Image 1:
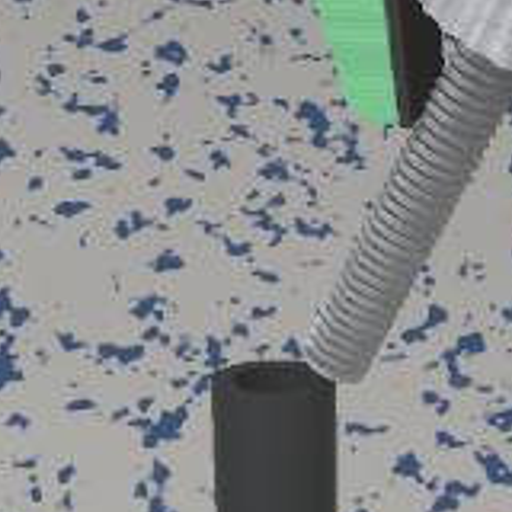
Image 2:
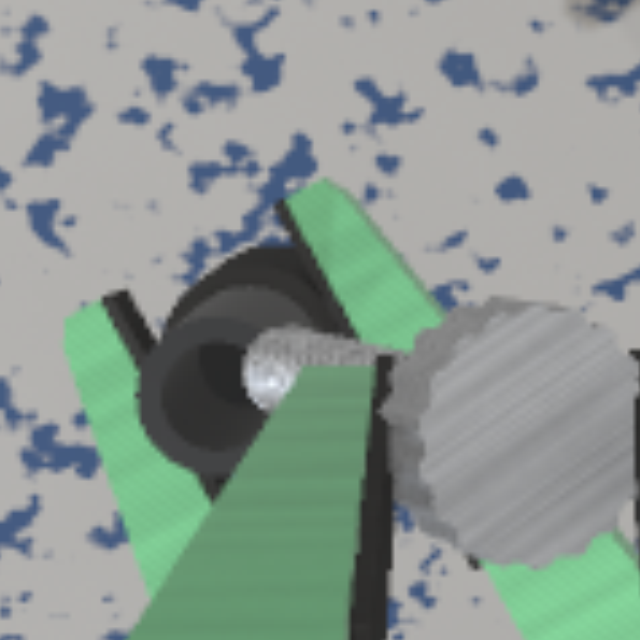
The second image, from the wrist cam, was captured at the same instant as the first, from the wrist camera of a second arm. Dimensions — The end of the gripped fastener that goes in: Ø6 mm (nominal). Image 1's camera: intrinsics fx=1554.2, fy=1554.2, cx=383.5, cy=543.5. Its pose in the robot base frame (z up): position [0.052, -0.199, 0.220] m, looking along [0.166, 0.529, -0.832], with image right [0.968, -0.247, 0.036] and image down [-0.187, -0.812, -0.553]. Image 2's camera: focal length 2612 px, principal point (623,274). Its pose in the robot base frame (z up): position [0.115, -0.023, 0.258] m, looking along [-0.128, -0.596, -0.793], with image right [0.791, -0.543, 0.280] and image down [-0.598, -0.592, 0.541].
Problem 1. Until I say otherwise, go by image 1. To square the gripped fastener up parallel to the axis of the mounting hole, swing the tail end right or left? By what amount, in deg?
24 degrees left

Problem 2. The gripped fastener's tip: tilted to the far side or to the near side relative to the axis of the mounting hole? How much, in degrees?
13 degrees to the far side
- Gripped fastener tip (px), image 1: (332,363)
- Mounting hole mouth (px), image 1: (273,378)
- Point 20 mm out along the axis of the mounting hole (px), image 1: (268,137)
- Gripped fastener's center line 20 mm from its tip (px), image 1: (439,159)
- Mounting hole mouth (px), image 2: (216,396)
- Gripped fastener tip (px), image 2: (283,369)
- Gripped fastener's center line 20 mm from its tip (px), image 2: (414,404)
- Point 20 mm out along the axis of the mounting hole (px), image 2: (178,441)
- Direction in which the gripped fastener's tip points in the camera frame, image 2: [-0.50, -0.07, 0.86]
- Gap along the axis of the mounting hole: 1.4 mm
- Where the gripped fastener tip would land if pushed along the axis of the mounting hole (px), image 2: (285,367)
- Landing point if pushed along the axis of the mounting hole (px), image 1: (332,379)

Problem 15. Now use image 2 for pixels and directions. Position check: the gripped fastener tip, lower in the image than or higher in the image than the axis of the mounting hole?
Higher

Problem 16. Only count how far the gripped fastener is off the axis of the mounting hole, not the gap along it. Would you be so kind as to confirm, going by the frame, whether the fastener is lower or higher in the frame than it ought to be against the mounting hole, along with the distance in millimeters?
Higher, 1.9 mm
